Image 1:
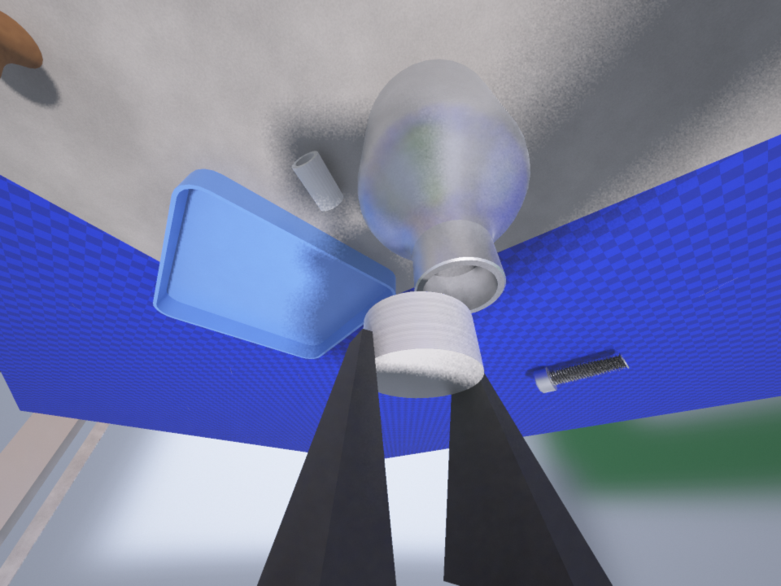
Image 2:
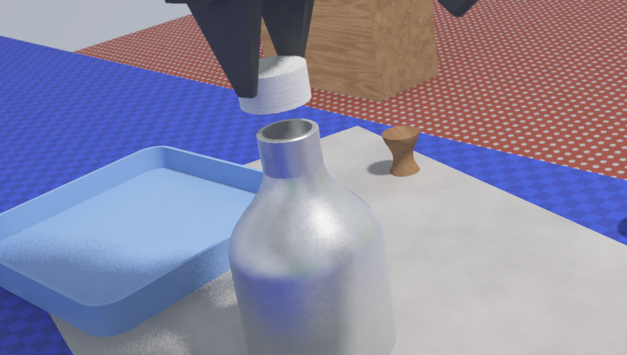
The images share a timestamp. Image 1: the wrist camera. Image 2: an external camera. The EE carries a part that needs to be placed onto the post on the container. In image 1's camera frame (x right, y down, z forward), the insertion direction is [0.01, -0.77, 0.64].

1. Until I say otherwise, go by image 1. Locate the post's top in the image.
[459, 291]
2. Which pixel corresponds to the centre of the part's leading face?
[417, 324]
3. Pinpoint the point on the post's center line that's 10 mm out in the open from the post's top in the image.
[464, 319]
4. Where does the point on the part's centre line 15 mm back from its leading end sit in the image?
[420, 373]
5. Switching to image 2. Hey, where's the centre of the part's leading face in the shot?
[275, 101]
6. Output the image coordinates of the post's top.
[287, 129]
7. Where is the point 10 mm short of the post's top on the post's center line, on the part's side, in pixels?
[283, 107]
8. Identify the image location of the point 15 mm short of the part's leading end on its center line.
[270, 69]
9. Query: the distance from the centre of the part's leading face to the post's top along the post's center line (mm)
8.8 mm
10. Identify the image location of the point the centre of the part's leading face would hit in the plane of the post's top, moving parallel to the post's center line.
[278, 120]
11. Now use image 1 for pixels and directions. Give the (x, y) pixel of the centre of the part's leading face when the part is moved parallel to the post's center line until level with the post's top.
[415, 301]
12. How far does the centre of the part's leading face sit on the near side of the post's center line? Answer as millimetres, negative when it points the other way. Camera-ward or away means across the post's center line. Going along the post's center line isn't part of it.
-2.3
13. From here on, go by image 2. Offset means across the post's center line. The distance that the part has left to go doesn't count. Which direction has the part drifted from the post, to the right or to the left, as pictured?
It has drifted to the left.
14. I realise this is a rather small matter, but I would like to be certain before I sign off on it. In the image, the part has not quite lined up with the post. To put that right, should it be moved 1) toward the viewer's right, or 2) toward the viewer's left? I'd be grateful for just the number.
1
